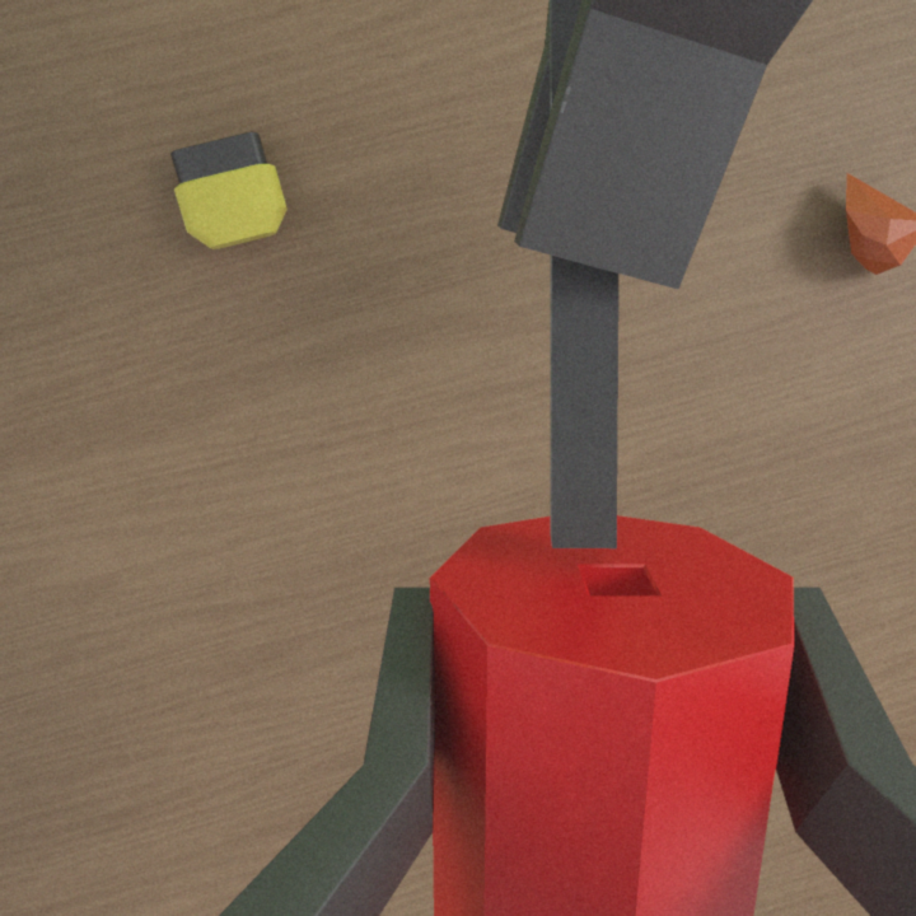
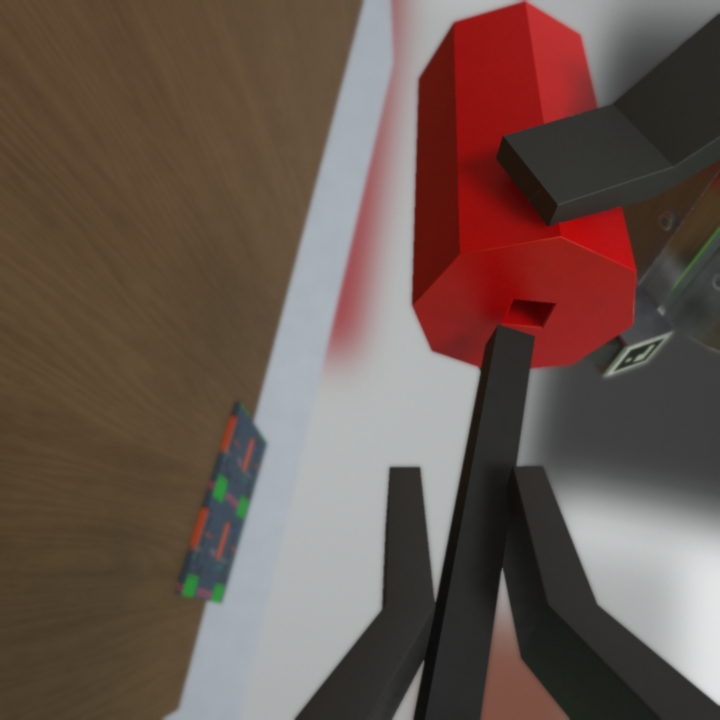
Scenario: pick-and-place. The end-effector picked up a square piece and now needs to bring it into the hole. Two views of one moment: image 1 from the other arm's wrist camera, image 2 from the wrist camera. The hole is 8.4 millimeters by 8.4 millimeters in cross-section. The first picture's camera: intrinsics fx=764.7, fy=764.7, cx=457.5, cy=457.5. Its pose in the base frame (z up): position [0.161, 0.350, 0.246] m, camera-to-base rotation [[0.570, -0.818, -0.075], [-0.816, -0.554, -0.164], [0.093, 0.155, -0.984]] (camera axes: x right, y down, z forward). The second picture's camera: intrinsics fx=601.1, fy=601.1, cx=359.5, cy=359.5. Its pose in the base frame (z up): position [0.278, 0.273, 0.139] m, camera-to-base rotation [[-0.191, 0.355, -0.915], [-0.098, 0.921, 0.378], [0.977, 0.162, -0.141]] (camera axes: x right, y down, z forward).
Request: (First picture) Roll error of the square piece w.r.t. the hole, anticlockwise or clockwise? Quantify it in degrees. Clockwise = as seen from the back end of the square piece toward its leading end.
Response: 5° clockwise
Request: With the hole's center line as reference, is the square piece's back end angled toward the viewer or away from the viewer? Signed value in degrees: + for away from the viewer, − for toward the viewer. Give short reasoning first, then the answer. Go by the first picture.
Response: If it were straight, the square piece would be seen about 67° from end-on
It's seen about 78° from end-on
Its back end leans 78 - 67 = 11° away from the viewer, so its leading end points toward the viewer
So: 11
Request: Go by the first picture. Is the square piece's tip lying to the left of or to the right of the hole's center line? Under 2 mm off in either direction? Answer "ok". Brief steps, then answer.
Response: Leading end at [582, 541], hole at [617, 579]
Gap along the axis ≈ 4.0 mm
Pushed straight in, it lands at [580, 569]
Its miss has a component of 37.9 px to the left
Scale that way ≈ 7.84 px/mm
Offset = 37.9 / 7.84 = 4.8 mm
So: left
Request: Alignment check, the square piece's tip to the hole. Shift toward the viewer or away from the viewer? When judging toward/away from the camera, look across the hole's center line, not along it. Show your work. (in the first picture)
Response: The first picture: leading end at [582, 541], hole at [617, 579]
The second picture: leading end at [509, 340], hole at [527, 314]
Let g be the gap along the axis, d the offset away from the first picture's camera, and s the offset to the right in the first picture
s ≈ -4.8 mm
In the first picture it looks 4.4 mm out along the axis: 0.9 g + 0.43 d + 0.01 s = 4.4
In the second picture it looks -4.2 mm across the axis (right is positive): -0.85 d + 0.52 s = -4.2
Solving: g = 4.0 mm, d = 2.0 mm
So: toward
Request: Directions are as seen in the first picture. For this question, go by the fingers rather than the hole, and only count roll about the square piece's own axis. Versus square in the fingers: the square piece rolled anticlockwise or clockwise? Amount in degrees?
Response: 8° clockwise
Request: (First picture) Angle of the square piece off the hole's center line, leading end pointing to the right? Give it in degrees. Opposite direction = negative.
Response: 3
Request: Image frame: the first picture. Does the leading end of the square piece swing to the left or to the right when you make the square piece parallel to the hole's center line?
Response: left
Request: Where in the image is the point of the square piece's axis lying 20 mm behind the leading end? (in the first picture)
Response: [582, 387]
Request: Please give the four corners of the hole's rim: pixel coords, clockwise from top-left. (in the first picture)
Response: [580, 565], [643, 565], [658, 594], [590, 594]
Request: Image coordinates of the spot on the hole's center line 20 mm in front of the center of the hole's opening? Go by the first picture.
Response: [628, 428]
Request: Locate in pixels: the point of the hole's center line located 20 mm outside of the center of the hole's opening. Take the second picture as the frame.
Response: [536, 397]
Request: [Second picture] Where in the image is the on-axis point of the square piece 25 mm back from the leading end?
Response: [491, 444]
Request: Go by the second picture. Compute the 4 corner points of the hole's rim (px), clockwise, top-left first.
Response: [513, 300], [554, 304], [541, 327], [502, 324]
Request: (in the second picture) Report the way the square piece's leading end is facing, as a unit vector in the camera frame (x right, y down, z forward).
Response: [0.26, -0.81, 0.52]
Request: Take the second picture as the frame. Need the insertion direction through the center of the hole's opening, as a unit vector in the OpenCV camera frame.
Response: [0.07, -0.84, 0.54]
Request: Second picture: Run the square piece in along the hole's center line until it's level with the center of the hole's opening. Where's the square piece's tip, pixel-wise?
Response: [508, 325]
